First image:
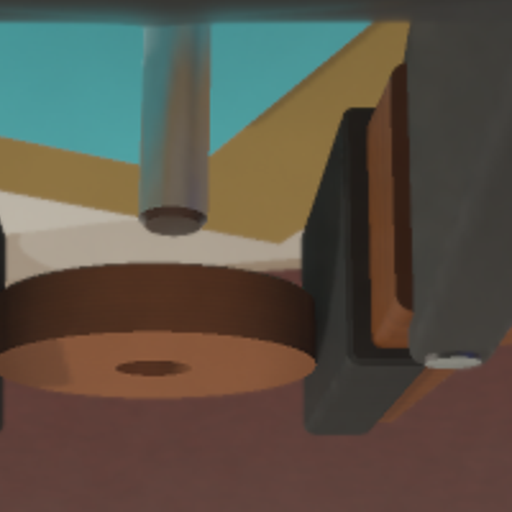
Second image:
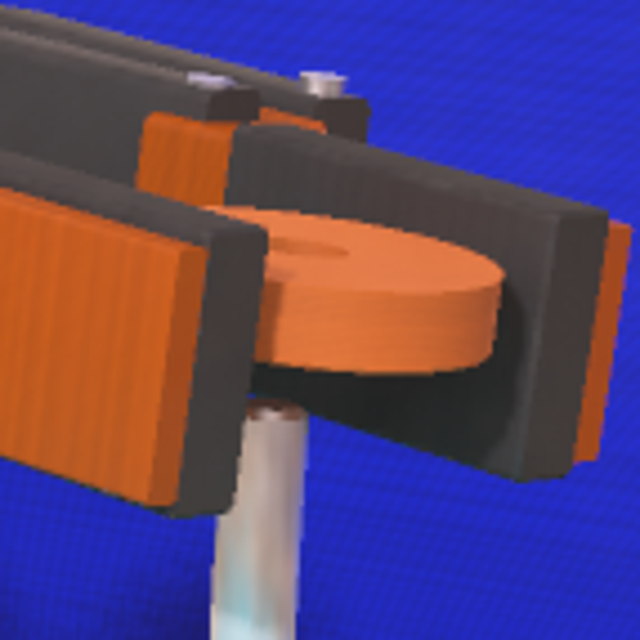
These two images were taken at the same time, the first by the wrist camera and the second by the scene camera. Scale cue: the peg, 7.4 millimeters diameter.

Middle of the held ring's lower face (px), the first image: (153, 305)
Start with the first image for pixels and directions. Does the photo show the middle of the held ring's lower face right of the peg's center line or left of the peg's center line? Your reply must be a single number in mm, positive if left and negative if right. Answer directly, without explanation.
+1.8
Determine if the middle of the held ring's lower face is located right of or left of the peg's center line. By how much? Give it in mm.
1.8 mm left
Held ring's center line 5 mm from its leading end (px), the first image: (153, 351)
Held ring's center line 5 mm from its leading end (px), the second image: (298, 269)
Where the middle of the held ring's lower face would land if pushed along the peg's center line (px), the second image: (285, 413)
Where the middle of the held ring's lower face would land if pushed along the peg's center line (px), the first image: (155, 239)
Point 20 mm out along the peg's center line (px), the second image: (280, 171)
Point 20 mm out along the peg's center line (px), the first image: (167, 411)
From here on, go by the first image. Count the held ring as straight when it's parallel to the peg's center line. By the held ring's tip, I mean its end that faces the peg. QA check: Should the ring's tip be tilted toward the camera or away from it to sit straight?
The tip should be tilted 4° away from the camera.
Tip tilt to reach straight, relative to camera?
4° away from the camera.
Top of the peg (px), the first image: (172, 226)
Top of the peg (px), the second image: (266, 404)
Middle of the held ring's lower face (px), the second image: (290, 327)
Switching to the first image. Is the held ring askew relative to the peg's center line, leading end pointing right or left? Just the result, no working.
Left
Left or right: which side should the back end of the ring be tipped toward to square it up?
Left
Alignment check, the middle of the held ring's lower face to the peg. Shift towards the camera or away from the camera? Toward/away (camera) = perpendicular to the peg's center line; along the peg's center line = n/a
Towards
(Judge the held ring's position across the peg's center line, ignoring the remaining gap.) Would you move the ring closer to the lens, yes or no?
Yes
